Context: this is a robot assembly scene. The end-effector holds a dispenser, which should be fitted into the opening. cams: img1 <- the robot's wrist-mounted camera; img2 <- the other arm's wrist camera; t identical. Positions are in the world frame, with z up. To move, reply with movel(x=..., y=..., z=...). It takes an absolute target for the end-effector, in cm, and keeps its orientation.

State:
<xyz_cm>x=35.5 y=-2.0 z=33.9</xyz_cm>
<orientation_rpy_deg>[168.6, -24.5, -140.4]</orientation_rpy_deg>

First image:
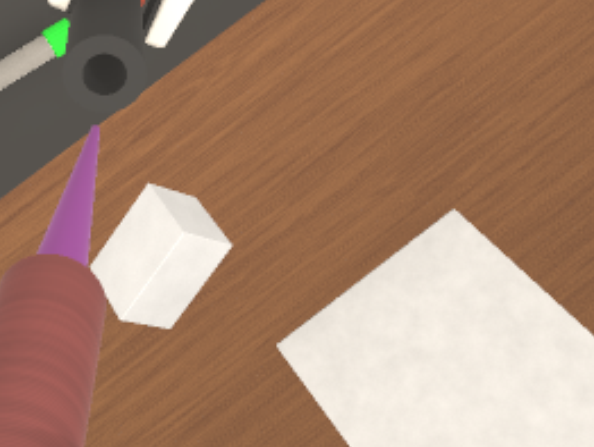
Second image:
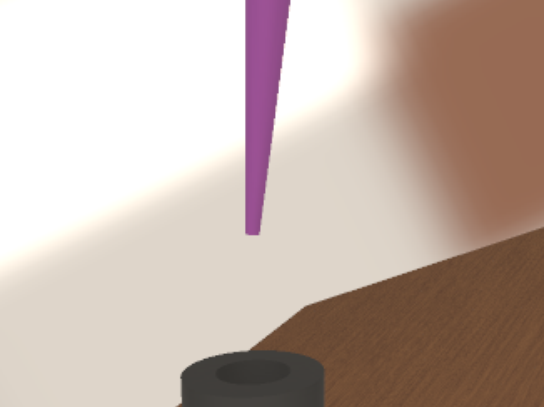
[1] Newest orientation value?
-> [168.6, -24.5, -140.4]
